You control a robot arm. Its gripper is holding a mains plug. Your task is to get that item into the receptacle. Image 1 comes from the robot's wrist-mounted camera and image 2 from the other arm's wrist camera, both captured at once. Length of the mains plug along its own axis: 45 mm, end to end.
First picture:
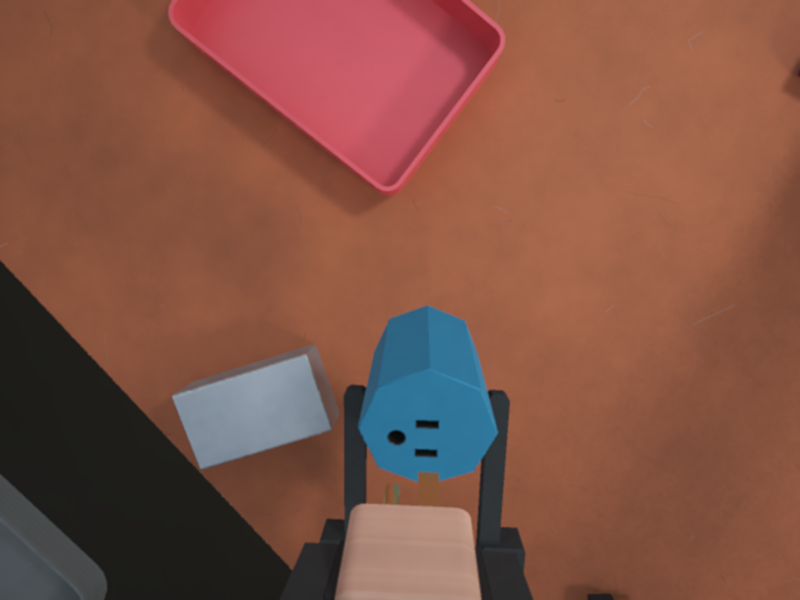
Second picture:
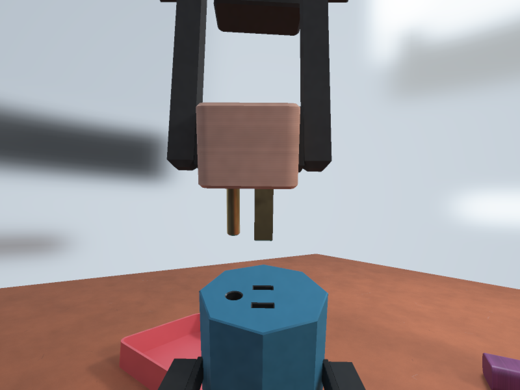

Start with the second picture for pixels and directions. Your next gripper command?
It's lined up and straight, so guide it straight in.
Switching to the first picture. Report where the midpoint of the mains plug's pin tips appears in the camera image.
(411, 488)
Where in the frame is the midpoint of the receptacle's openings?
(412, 438)
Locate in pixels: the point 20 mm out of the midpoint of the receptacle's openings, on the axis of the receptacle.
(411, 478)
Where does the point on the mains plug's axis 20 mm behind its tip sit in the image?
(409, 544)
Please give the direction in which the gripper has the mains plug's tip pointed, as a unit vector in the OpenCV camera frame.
[0.05, -0.35, 0.93]
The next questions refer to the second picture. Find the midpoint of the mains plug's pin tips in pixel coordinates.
(249, 234)
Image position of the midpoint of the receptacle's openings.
(249, 295)
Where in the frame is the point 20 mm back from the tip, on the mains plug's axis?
(249, 180)
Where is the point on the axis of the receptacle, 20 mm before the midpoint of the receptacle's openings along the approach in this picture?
(249, 245)
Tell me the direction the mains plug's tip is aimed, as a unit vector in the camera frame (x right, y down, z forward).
[-0.01, 0.98, 0.18]
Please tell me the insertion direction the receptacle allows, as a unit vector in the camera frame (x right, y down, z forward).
[-0.01, 0.98, 0.18]
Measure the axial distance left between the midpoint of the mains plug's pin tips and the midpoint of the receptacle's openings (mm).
24.4
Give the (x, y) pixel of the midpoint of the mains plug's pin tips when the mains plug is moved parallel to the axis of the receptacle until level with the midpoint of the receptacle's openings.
(249, 295)
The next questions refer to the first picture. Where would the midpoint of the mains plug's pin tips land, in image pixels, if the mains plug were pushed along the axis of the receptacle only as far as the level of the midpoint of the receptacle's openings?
(412, 438)
